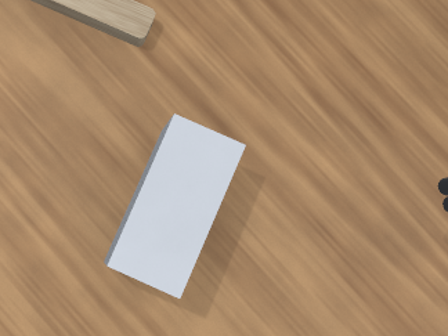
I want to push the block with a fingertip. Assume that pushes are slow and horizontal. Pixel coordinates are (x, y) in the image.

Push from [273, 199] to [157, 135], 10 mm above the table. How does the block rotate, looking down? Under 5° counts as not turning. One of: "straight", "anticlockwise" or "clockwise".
anticlockwise
